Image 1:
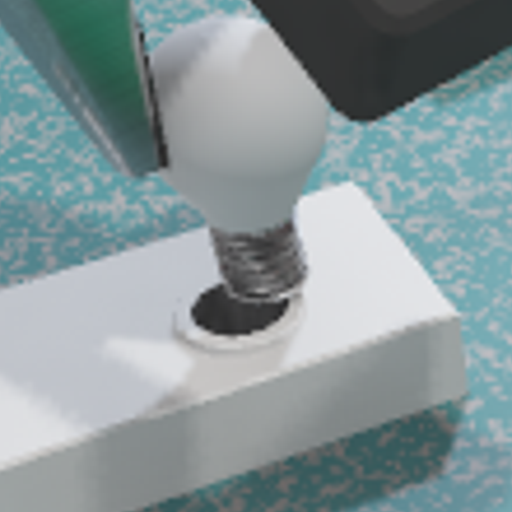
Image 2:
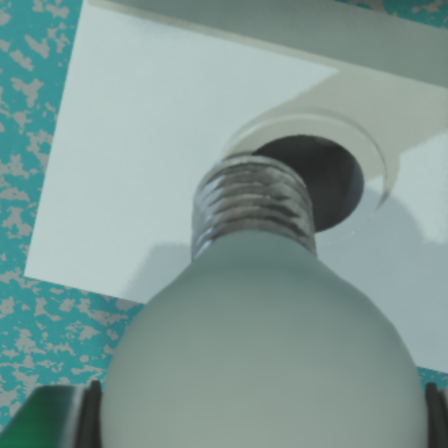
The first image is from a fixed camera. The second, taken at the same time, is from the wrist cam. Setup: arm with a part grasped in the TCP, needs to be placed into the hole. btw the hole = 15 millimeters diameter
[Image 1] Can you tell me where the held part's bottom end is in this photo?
[266, 278]
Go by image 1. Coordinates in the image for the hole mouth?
[240, 307]
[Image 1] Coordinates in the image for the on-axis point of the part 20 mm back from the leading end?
[244, 174]
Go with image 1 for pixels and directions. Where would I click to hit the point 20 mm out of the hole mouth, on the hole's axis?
[219, 201]
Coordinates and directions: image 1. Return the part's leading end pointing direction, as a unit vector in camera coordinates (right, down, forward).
[0.02, 0.75, 0.66]
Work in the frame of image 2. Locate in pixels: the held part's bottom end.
[251, 200]
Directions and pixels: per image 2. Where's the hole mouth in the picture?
[300, 186]
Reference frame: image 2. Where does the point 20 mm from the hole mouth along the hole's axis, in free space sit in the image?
[310, 308]
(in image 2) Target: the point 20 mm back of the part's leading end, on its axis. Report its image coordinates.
[257, 325]
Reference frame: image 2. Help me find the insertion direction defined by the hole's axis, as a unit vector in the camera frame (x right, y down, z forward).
[0.06, -0.55, 0.83]
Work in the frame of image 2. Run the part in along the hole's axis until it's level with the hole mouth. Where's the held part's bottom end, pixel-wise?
[251, 189]
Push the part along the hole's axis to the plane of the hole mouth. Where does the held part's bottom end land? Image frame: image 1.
[268, 289]
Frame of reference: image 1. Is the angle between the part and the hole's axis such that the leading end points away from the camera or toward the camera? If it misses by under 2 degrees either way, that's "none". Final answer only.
none
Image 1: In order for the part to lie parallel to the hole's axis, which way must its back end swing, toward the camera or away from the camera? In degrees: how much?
1 degree away
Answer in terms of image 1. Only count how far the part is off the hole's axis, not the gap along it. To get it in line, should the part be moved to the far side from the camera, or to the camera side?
To the camera side, 3.4 mm.
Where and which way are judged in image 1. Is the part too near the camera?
No
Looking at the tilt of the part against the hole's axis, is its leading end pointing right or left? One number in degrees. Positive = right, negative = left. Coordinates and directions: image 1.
+1
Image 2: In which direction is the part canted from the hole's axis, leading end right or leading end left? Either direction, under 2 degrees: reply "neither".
neither
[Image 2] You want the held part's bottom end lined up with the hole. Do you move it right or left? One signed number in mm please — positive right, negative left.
+5.9
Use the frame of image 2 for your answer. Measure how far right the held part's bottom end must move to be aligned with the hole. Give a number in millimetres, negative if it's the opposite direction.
+5.9
